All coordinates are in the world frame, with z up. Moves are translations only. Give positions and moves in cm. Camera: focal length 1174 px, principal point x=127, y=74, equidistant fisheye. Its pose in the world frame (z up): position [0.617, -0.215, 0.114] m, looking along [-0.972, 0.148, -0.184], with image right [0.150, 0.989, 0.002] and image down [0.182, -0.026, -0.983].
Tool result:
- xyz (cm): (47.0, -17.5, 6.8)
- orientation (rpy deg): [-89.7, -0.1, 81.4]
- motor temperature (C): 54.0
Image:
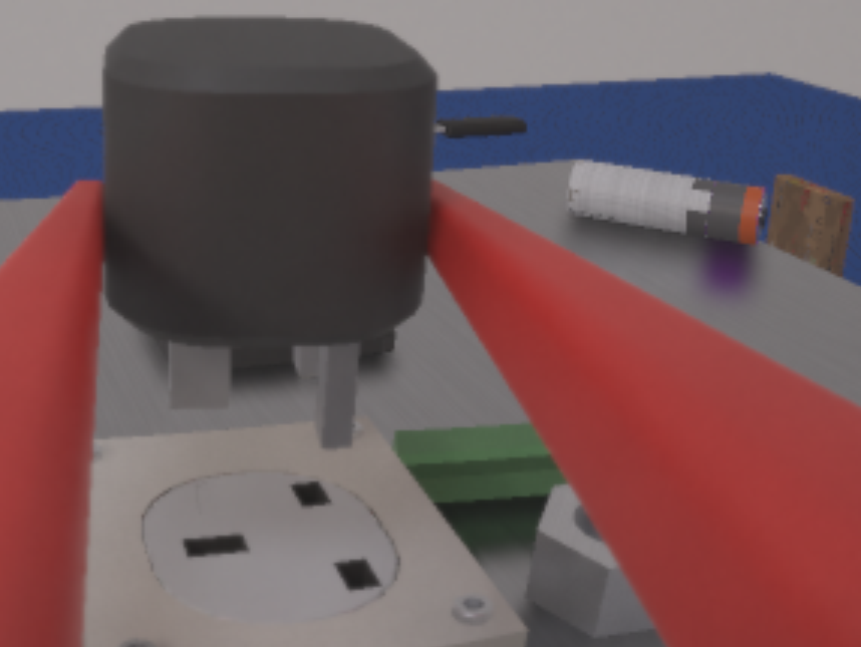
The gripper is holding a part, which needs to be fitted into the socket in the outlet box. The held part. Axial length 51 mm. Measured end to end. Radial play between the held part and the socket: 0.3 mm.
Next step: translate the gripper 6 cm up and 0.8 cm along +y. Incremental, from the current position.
(0.0, 0.8, 6.0)
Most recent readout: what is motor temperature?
54.0 C
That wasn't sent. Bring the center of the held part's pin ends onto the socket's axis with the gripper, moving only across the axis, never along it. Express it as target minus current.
(0.8, 0.1, 0.0)
